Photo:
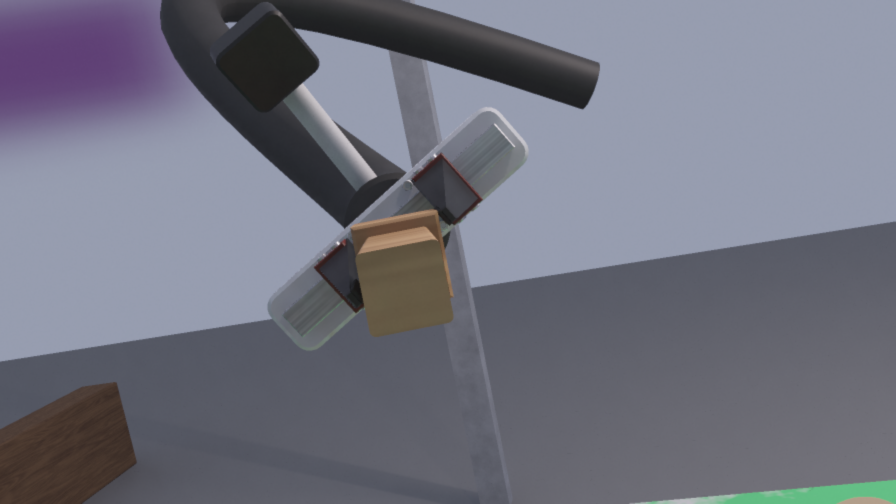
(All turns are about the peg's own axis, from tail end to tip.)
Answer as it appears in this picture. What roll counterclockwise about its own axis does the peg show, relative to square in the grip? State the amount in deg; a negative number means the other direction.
-31.0
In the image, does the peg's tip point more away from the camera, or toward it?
Toward
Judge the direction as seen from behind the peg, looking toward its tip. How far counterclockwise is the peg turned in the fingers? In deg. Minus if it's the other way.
31.0
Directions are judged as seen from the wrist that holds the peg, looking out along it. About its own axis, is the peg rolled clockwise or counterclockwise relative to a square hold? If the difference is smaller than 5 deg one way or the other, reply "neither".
Counterclockwise
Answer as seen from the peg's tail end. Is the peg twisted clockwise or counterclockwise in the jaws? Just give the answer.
Counterclockwise
